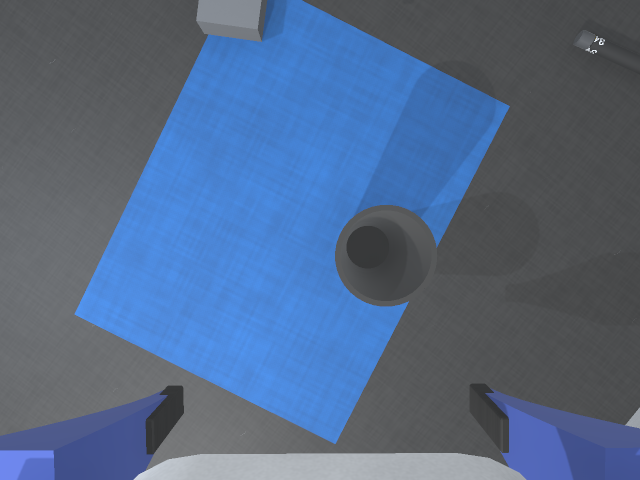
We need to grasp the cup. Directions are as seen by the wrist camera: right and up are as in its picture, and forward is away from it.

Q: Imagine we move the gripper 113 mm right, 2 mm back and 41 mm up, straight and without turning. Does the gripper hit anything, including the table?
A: No

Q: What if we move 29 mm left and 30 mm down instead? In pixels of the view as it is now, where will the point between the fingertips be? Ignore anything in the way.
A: (251, 477)

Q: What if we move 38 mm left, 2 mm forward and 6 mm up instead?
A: (227, 381)

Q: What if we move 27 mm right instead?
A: (397, 398)

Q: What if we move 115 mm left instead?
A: (25, 398)
